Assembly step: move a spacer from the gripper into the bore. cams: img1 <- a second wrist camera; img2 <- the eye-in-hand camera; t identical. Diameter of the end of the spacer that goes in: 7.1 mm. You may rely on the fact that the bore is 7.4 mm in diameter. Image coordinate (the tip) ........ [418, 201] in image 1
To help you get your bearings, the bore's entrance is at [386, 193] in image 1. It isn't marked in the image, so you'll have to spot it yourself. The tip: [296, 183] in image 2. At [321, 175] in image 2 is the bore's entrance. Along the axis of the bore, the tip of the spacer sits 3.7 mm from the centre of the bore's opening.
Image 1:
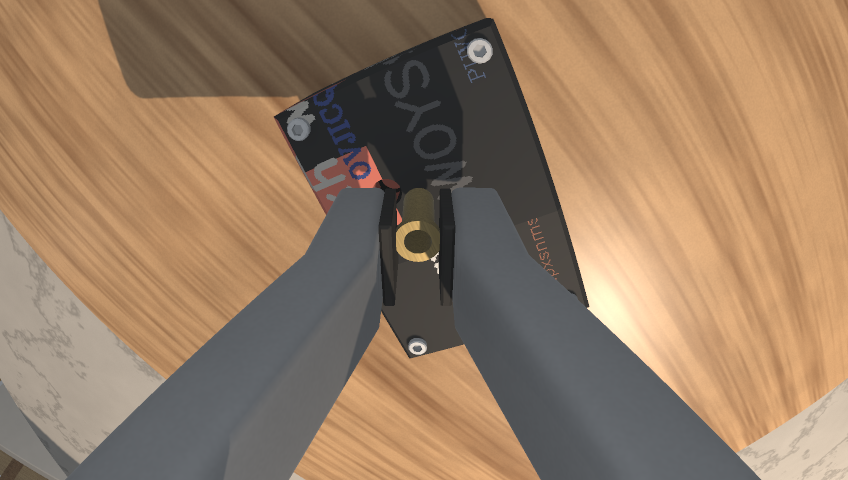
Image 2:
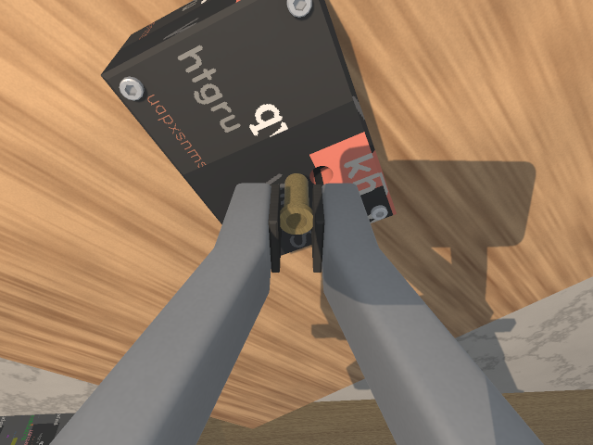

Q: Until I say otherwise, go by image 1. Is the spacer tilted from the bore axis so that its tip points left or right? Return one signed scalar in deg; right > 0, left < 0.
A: -6
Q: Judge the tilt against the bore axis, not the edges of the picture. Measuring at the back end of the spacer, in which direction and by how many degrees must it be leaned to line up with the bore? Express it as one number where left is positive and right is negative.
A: +6°
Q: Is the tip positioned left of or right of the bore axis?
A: right
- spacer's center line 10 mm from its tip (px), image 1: [418, 222]
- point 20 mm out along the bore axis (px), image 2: [331, 218]
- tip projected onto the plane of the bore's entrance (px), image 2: [295, 176]
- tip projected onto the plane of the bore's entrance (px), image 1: [420, 195]
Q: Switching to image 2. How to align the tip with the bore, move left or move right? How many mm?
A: 8.0 mm right
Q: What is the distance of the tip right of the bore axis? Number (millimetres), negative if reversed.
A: -8.0
